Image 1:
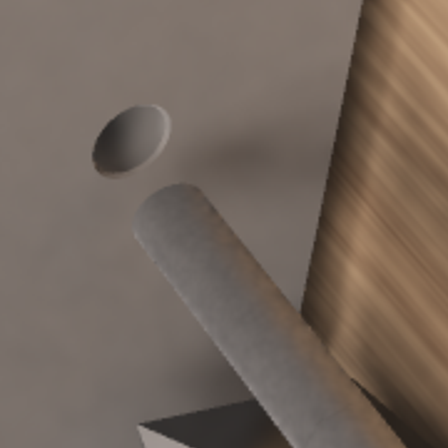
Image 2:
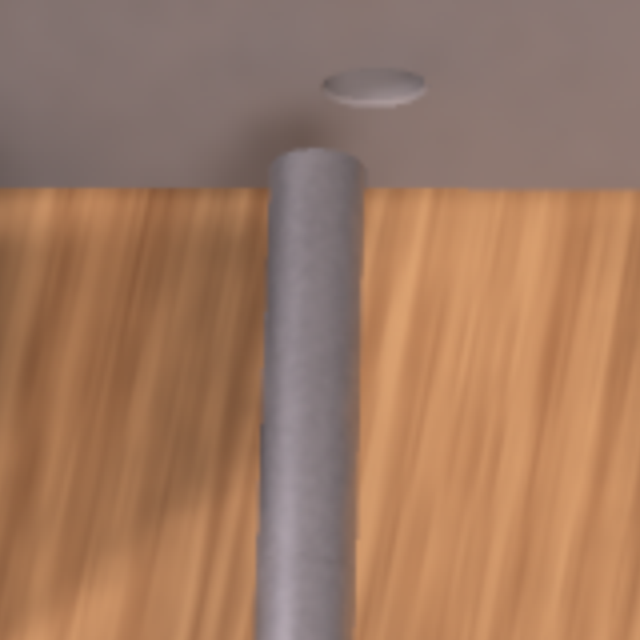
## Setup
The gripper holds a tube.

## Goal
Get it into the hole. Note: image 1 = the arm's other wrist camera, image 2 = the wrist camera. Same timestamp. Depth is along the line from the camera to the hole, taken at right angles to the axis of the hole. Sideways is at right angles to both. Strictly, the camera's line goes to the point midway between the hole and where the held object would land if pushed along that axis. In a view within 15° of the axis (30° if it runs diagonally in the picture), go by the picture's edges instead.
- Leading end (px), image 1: (169, 214)
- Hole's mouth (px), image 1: (132, 141)
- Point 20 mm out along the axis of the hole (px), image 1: (274, 271)
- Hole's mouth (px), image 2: (374, 87)
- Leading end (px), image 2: (317, 170)
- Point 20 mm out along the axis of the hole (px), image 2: (373, 366)
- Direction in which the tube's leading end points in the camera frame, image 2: [0.04, -0.97, 0.24]
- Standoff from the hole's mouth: 5.9 mm
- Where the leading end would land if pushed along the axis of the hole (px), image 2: (318, 88)
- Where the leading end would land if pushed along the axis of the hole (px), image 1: (129, 177)
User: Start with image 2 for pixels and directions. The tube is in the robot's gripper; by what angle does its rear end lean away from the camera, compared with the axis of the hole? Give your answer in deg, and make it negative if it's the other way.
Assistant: -8
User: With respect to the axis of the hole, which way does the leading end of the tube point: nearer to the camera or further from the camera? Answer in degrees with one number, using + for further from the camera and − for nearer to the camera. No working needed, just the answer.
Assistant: 8
